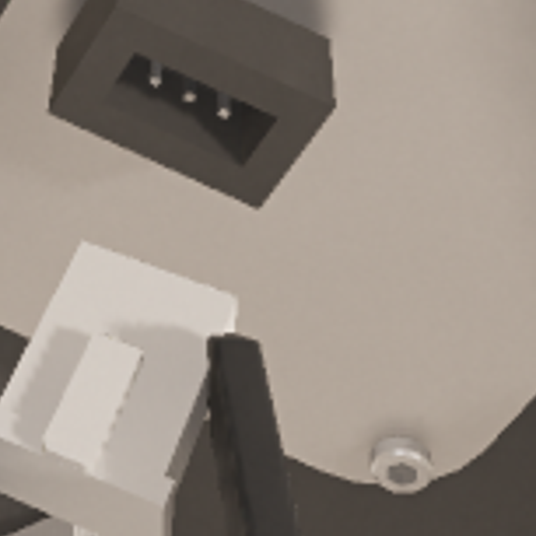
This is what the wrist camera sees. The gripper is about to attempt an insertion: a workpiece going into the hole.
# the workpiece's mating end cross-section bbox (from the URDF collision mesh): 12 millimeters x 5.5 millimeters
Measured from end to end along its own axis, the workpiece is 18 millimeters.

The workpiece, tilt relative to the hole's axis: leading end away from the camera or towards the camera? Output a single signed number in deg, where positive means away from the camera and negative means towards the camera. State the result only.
-4
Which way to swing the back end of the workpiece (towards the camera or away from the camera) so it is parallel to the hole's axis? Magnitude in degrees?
Towards, 4°
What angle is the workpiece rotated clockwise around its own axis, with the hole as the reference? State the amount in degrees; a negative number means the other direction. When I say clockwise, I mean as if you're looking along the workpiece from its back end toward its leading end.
-25
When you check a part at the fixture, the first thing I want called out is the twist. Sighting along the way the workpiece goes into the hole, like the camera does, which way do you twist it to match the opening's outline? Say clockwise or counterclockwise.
clockwise
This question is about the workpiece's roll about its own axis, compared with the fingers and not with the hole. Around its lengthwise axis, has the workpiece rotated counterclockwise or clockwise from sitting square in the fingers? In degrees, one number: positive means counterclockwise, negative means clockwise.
-2
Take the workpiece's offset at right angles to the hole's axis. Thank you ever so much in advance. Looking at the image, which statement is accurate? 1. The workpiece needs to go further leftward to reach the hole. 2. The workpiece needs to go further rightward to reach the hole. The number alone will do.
2
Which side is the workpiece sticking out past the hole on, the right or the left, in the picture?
left
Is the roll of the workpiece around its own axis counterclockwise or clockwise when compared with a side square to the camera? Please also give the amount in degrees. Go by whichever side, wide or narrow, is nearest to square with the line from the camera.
Counterclockwise, 14°
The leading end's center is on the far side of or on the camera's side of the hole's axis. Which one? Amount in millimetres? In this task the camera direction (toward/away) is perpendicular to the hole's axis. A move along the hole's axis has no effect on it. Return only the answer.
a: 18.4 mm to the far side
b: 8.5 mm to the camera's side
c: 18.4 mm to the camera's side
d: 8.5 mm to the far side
d
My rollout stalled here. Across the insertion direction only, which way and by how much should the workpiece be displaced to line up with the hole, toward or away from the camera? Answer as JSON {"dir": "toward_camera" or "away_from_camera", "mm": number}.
{"dir": "toward_camera", "mm": 8.5}
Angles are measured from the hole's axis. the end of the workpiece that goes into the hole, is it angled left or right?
right
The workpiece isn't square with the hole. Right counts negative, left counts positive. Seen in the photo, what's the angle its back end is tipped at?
18°
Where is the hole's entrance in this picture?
(189, 110)
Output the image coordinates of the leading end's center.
(158, 290)
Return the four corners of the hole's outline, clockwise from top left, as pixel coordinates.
(134, 51), (278, 118), (242, 167), (101, 102)
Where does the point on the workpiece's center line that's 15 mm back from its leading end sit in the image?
(82, 457)
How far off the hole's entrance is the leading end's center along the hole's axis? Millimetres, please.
10.2 mm
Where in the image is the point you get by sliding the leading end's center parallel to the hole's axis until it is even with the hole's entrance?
(163, 191)
